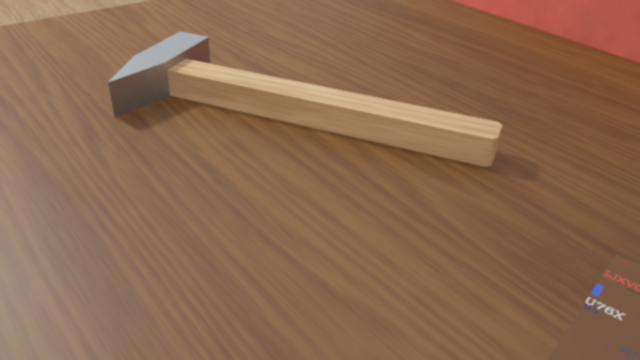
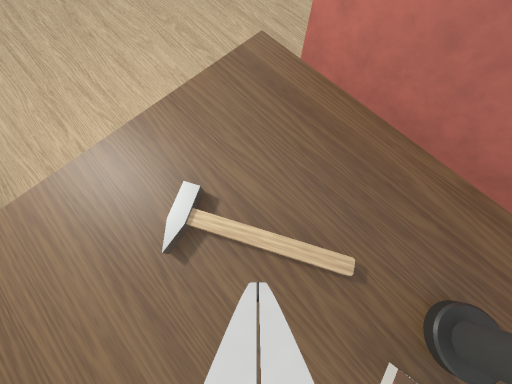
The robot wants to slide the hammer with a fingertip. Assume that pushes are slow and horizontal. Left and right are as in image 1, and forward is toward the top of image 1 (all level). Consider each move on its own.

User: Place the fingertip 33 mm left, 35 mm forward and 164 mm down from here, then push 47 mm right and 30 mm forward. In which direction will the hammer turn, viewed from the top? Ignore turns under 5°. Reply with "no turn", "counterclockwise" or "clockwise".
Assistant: counterclockwise

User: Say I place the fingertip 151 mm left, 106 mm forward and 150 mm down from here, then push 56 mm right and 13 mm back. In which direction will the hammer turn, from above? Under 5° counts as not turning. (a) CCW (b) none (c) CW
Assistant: b

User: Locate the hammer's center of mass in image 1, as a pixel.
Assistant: [184, 72]

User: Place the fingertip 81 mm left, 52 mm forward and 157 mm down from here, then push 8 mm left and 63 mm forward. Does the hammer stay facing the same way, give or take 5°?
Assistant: No.

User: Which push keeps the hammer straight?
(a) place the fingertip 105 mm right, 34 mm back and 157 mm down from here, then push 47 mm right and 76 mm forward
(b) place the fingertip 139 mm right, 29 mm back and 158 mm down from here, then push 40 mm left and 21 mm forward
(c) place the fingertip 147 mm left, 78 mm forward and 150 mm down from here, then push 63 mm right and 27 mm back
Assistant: (b)

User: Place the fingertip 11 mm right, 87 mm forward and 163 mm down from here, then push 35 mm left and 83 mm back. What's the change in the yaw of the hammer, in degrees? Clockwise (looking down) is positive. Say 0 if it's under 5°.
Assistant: 36

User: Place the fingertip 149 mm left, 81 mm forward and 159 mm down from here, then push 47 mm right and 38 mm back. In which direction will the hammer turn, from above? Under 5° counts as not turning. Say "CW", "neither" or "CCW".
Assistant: CCW

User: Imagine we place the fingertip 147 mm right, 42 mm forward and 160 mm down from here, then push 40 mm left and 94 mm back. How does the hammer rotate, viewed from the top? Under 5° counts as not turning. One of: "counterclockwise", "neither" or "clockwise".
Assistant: clockwise

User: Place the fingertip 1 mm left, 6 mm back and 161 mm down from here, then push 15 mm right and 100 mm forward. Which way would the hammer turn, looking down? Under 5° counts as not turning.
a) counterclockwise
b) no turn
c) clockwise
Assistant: a
